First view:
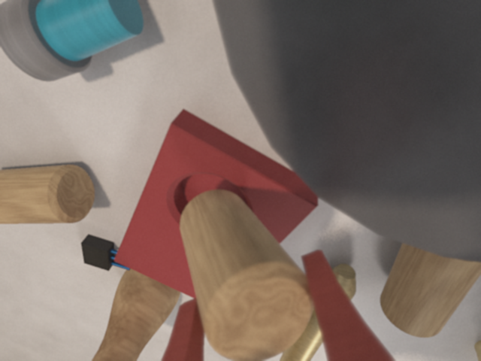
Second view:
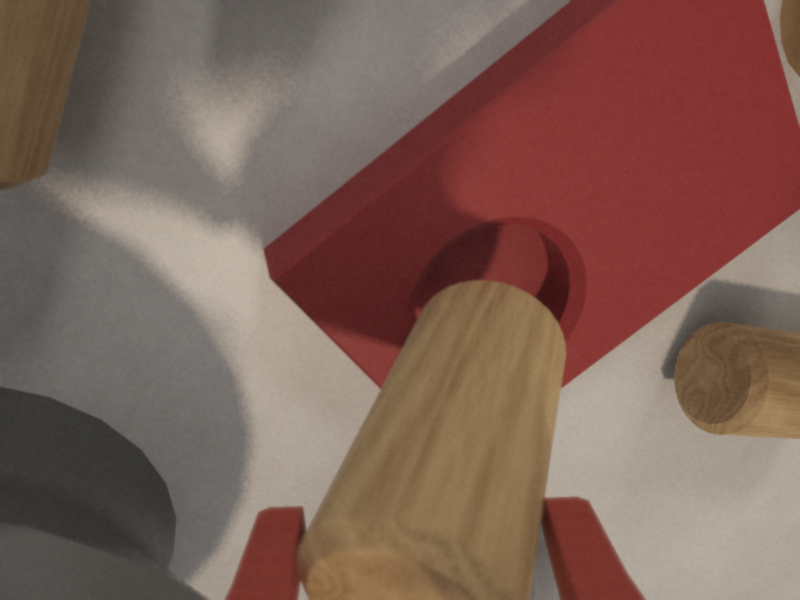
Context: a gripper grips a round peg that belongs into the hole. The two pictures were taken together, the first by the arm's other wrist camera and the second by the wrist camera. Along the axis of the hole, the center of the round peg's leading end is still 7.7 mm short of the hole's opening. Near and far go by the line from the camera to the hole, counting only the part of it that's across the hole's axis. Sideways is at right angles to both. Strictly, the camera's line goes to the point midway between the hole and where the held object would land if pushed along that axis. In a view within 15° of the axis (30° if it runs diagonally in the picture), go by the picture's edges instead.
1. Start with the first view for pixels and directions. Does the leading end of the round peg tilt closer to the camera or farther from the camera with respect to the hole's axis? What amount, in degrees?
28° farther
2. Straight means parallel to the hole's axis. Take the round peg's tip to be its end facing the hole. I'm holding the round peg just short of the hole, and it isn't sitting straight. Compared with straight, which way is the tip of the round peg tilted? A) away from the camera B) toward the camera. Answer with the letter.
A
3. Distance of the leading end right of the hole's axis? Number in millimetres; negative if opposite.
3
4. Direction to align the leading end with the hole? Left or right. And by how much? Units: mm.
3 mm left
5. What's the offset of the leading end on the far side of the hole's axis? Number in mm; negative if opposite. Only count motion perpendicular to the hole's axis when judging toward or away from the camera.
-4
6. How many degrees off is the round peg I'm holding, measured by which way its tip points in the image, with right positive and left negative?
-19°
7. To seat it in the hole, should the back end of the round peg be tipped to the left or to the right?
left
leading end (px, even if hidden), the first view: (214, 220)
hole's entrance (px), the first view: (209, 209)
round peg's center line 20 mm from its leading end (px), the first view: (230, 251)
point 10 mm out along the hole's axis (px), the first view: (200, 229)
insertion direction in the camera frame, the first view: [0.19, -0.58, 0.79]
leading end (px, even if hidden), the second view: (490, 339)
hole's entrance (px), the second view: (499, 308)
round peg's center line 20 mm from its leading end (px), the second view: (461, 427)
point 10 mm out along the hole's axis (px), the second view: (526, 339)
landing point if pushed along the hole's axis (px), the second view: (471, 315)
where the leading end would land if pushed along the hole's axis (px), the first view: (219, 205)
